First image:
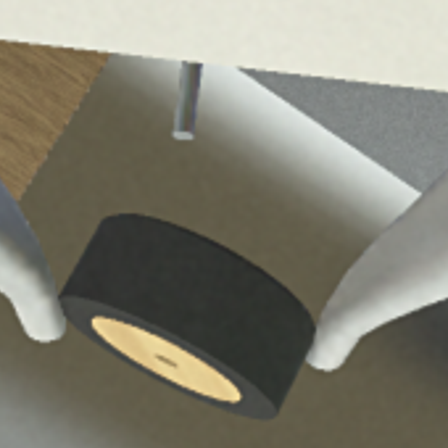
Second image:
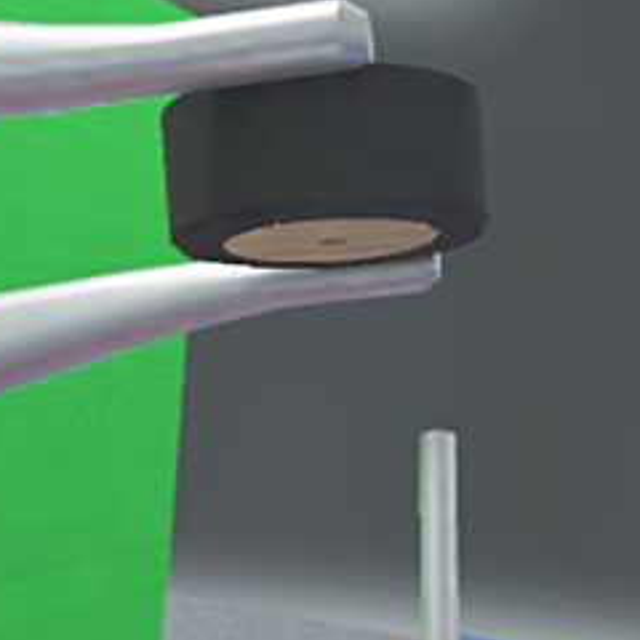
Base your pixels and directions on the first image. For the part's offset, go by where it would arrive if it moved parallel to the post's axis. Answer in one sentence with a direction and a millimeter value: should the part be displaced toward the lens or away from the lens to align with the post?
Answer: It should be displaced 11 mm away from the lens.
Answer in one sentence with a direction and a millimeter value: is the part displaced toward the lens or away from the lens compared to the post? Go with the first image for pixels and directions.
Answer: It is displaced 11 mm toward the lens.
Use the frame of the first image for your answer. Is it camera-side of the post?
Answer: Yes.
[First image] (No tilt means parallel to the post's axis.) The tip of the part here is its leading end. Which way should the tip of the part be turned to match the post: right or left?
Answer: Left
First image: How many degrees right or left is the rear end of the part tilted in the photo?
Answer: 20° left.
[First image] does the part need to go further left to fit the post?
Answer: yes
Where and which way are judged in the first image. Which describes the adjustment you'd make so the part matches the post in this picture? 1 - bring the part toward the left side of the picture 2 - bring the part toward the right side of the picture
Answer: 1
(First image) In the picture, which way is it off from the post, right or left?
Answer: right
